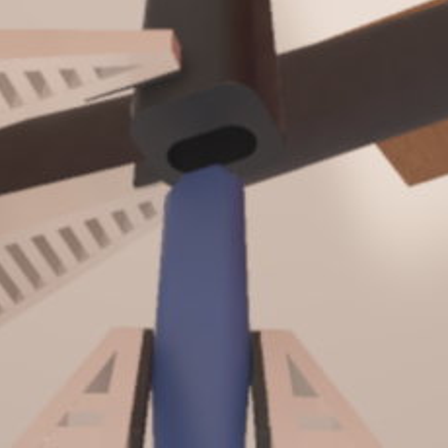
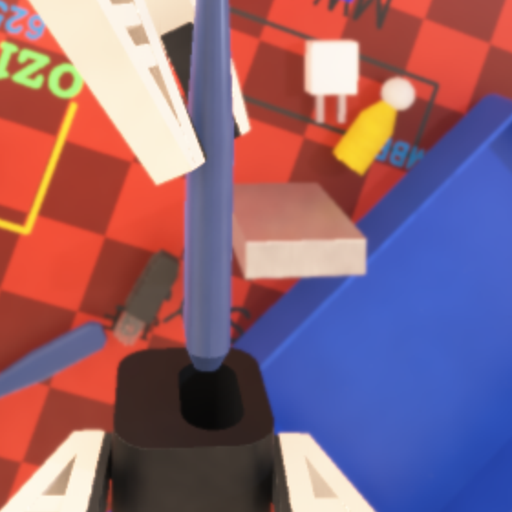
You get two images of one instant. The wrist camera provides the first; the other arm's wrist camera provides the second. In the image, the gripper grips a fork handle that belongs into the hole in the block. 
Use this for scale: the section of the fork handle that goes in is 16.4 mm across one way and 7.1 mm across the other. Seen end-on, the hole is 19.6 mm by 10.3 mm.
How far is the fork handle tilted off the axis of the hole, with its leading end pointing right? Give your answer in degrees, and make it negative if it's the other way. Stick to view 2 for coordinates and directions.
1

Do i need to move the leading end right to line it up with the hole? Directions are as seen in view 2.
Yes

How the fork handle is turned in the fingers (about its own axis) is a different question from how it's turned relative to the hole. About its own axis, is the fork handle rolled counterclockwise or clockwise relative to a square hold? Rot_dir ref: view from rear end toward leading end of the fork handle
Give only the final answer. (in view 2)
Counterclockwise
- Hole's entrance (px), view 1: (211, 150)
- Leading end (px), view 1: (204, 176)
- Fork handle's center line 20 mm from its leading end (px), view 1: (202, 269)
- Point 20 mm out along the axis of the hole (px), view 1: (211, 236)
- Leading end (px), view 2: (205, 354)
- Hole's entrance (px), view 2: (209, 392)
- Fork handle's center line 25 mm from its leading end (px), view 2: (208, 206)
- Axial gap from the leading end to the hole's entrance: 7.1 mm
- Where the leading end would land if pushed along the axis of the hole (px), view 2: (204, 396)
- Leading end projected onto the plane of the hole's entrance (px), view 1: (205, 148)

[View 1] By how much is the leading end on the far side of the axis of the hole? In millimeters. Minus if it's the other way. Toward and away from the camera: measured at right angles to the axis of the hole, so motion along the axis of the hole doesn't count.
-0.5

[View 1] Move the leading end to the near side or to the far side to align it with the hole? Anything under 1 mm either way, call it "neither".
neither

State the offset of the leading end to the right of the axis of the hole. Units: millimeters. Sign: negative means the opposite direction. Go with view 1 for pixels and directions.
-1.4

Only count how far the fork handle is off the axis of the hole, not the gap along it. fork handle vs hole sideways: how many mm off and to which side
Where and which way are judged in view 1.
1.4 mm, left
